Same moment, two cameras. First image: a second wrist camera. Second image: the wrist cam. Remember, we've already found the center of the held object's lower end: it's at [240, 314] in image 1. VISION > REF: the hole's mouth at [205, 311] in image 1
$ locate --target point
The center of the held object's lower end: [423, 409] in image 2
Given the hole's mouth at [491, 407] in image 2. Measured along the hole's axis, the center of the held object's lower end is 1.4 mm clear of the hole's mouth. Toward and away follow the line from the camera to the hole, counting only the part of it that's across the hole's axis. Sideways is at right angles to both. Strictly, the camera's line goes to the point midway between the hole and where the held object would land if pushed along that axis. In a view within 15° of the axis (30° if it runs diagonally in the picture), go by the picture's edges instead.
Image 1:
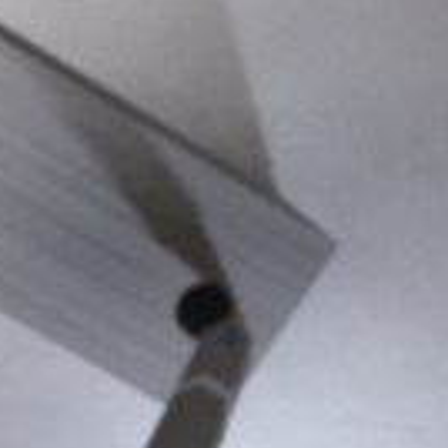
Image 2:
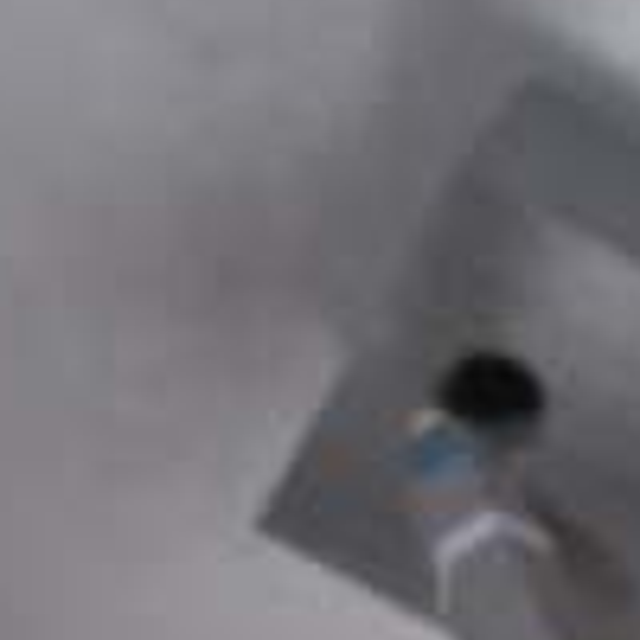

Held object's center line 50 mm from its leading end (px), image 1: [197, 417]
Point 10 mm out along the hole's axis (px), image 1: [213, 327]
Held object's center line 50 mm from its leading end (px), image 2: [504, 592]
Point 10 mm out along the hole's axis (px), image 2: [474, 440]
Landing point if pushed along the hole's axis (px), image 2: [426, 404]
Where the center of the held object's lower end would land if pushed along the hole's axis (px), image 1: [239, 312]
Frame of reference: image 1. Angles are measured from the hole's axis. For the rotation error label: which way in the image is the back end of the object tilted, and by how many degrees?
Left, 14°
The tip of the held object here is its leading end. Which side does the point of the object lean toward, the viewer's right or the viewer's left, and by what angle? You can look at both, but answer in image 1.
The viewer's right, 14°
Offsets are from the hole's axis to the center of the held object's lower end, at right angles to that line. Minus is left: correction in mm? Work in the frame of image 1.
-4.8 mm
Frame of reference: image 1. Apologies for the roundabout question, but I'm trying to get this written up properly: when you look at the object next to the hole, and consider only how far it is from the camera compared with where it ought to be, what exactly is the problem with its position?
It's too far from the camera
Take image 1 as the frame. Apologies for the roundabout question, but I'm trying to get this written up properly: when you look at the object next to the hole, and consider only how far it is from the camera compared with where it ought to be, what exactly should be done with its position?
Move it closer to the camera
